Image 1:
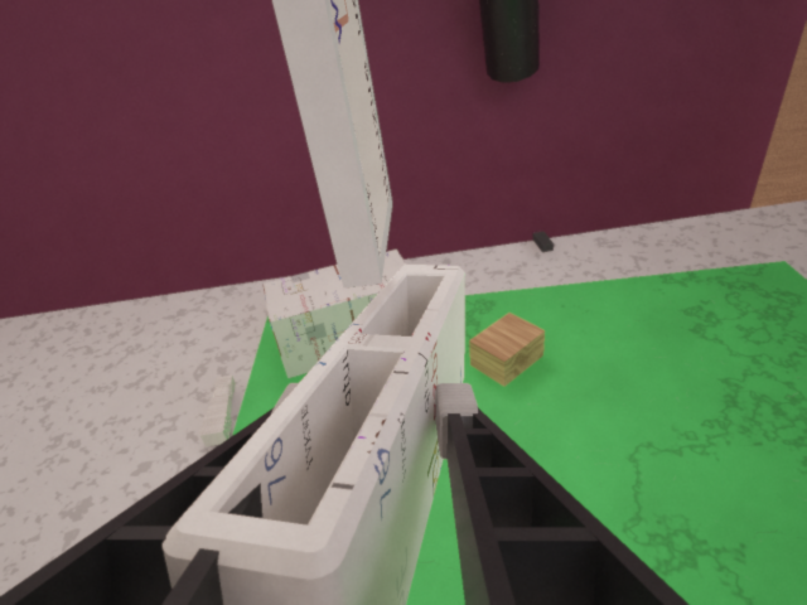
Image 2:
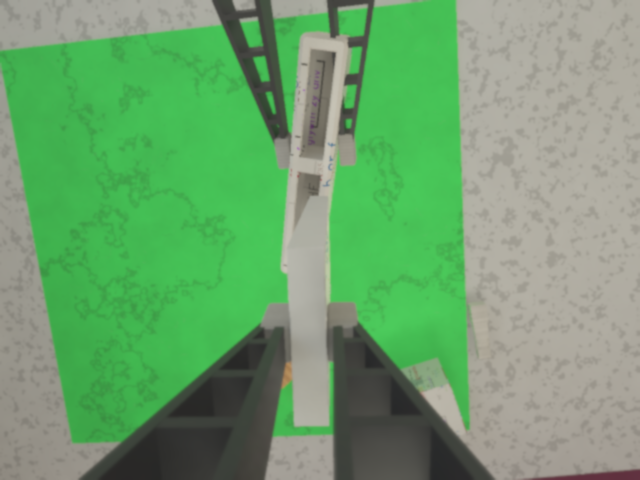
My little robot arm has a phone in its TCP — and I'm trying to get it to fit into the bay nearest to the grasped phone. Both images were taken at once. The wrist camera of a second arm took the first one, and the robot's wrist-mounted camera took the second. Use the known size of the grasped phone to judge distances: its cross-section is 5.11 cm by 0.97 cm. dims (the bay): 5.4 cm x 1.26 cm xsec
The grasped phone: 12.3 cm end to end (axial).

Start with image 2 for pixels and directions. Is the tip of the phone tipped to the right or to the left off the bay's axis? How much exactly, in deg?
Left, 1 deg
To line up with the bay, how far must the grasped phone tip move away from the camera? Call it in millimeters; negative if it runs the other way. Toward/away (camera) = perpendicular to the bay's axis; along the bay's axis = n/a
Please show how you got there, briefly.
Image 2: tip at (320, 242), bay at (304, 218)
Image 1: tip at (371, 240), bay at (408, 298)
Let g be the gap along the axis, d the offset away from image 2's camera, and s the offset to the right in image 2
s ≈ 12.5 mm
In image 2 it looks 9.1 mm out along the axis: 0.43 g + 0.9 d - 0.05 s = 9.1
In image 1 it looks 17.1 mm out along the axis: 0.95 g + 0.29 d + 0.12 s = 17.1
Solving: g = 15.4 mm, d = 3.5 mm
=> -3.5
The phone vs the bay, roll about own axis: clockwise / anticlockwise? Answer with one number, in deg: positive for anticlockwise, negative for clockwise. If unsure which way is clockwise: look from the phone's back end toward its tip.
9
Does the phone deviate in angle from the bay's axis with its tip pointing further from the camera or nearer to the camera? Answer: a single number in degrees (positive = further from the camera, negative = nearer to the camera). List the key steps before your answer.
If it were straight, the phone would be seen about 28° from end-on
It's seen about 12° from end-on
Its back end leans 28 - 12 = 16° nearer to the camera, so its tip points further from the camera
=> 16
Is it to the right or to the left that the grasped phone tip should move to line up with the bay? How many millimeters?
Left, 12.5 mm
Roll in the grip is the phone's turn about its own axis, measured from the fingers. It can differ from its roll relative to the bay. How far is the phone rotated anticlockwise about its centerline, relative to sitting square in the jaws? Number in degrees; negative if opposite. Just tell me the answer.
0
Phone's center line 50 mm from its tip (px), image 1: (333, 53)
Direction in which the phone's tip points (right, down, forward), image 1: [0.15, 0.83, 0.54]
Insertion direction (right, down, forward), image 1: [0.03, 0.95, 0.32]
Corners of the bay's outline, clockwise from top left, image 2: (298, 172), (321, 175), (310, 260), (290, 257)
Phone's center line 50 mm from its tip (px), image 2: (317, 267)
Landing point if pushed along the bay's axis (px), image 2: (323, 230)
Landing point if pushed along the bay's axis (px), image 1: (373, 291)
